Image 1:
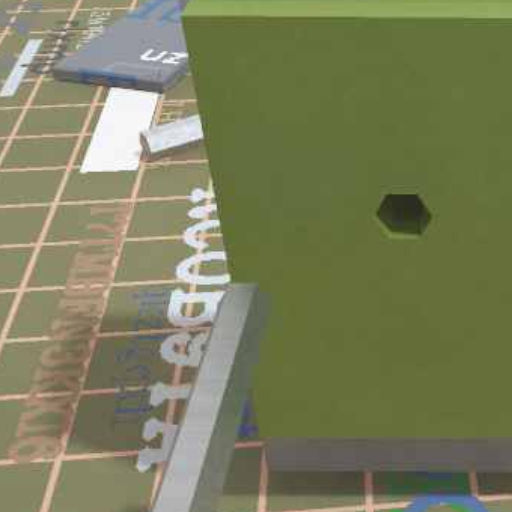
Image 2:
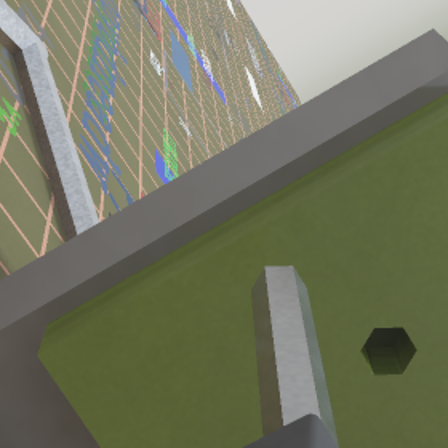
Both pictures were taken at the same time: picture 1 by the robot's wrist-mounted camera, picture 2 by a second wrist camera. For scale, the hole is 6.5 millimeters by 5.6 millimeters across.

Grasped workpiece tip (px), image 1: [246, 300]
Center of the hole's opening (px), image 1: [403, 216]
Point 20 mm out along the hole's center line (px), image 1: [389, 326]
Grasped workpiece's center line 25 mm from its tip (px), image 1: [197, 465]
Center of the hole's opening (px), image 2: [388, 351]
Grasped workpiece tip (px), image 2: [278, 287]
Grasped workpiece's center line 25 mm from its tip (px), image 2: [296, 413]
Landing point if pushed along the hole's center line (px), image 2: [274, 256]
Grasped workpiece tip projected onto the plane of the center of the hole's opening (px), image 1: [260, 256]

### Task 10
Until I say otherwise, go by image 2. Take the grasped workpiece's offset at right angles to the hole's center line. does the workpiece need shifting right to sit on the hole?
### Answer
yes

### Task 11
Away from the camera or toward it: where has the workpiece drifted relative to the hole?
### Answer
Toward it

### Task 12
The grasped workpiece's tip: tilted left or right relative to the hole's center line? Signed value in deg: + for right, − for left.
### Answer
0.0

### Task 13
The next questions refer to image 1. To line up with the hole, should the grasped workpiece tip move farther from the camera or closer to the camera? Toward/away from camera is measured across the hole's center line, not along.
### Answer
Closer
